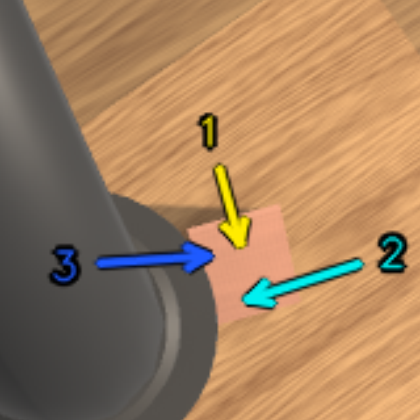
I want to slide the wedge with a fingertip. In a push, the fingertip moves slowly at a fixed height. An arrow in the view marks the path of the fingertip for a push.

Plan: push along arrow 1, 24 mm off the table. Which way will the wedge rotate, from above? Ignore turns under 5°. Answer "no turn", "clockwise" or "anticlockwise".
no turn
